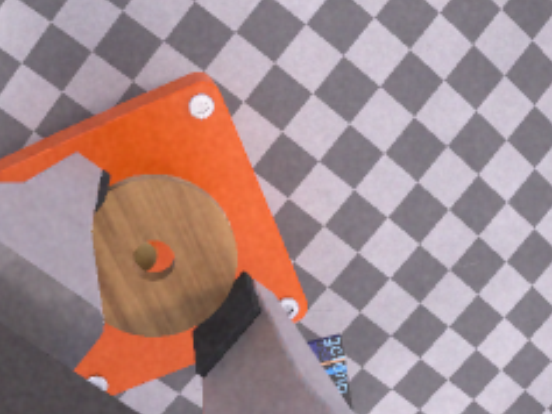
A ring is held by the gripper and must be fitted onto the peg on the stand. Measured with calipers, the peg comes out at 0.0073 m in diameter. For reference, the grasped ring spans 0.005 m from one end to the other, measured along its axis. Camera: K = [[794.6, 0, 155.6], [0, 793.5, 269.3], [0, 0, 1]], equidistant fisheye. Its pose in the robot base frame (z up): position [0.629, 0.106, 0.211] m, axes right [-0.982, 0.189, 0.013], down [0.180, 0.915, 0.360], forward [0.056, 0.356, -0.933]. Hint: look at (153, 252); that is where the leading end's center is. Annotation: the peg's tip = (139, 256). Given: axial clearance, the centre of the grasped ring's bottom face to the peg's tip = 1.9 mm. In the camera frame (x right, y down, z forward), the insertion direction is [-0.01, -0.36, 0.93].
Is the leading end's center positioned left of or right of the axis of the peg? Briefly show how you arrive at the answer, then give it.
Leading end at (153, 252), peg at (139, 256)
Gap along the axis ≈ 1.9 mm
Pushed straight on, it lands at (153, 249)
Its miss has a component of 14.0 px right
Scale that way ≈ 4.74 px/mm
Offset = 14.0 / 4.74 = 3.0 mm
Final answer: Right
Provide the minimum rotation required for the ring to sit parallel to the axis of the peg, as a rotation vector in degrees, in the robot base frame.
[-1, -1, 0]
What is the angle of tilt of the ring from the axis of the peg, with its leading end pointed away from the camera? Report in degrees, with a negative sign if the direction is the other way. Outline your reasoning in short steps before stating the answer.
If it were straight, the ring would be seen about 20° from end-on
It's seen about 19° from end-on
Its tail end leans 20 - 19 = 1° toward the camera, so its leading end points away from the camera
Final answer: 1
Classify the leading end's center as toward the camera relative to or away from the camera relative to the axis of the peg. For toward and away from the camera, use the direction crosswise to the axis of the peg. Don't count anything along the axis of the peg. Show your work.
Leading end at (153, 252), peg at (139, 256)
Gap along the axis ≈ 1.9 mm
Pushed straight on, it lands at (153, 249)
Its miss has a component of 6.7 px toward the camera
Scale that way ≈ 4.45 px/mm
Offset = 6.7 / 4.45 = 1.5 mm
Final answer: Toward
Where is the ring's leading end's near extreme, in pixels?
(153, 173)
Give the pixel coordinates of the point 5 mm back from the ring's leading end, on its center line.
(153, 260)
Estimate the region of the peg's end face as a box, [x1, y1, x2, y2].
[122, 240, 156, 272]
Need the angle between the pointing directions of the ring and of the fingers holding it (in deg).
0°
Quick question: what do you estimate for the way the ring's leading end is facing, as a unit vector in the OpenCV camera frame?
[0.00, -0.35, 0.94]
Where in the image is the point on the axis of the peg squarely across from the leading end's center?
(139, 259)
